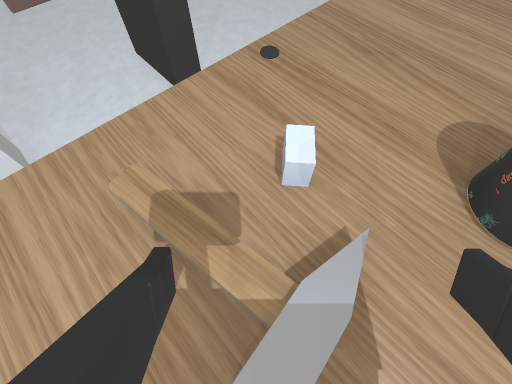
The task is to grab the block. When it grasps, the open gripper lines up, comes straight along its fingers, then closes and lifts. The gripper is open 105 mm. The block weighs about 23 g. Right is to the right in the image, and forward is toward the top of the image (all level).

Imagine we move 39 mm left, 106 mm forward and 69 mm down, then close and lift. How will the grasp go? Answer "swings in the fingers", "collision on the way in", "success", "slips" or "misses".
collision on the way in

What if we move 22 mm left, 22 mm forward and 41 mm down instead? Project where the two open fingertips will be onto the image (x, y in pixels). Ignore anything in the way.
[158, 247] and [350, 248]

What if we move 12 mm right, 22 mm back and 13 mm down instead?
[207, 337] and [486, 339]

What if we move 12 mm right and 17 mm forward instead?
[210, 227] and [470, 229]

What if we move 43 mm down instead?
[195, 289] and [401, 290]
